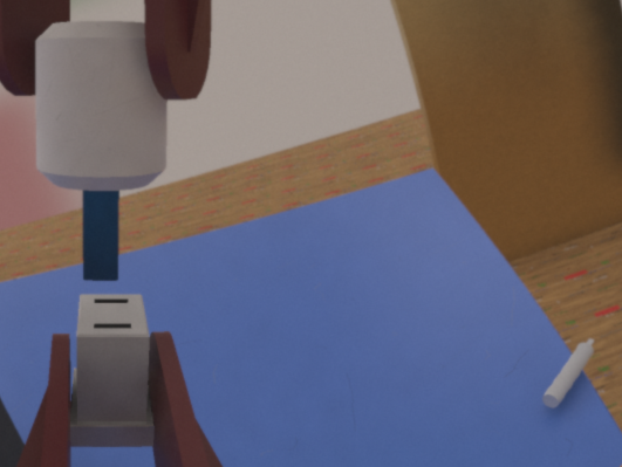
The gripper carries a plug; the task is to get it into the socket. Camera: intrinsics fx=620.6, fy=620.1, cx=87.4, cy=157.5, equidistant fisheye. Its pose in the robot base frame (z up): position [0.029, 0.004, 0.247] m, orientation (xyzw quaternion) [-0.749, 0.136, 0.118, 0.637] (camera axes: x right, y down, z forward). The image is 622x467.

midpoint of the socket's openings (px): x=111, y=312
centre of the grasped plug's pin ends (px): x=101, y=268
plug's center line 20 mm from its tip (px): x=101, y=164
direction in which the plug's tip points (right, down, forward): [0.00, 0.99, 0.15]
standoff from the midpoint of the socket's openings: 10 mm
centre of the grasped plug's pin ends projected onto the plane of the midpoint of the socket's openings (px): x=101, y=315
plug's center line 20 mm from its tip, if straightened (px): x=101, y=164

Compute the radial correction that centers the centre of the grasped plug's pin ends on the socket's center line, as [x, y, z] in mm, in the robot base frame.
[2.1, 1.4, -0.8]

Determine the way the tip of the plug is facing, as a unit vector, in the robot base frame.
[-0.35, 0.00, -0.94]

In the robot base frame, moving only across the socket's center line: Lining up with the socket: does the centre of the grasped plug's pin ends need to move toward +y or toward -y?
+y

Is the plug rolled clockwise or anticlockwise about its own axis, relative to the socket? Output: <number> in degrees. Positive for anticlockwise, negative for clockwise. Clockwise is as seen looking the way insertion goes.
-2

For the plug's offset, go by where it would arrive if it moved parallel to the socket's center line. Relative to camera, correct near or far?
Far

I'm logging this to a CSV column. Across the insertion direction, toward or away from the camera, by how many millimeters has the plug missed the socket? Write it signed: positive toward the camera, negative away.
2

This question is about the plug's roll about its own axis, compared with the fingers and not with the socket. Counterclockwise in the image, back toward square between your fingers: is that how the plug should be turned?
No
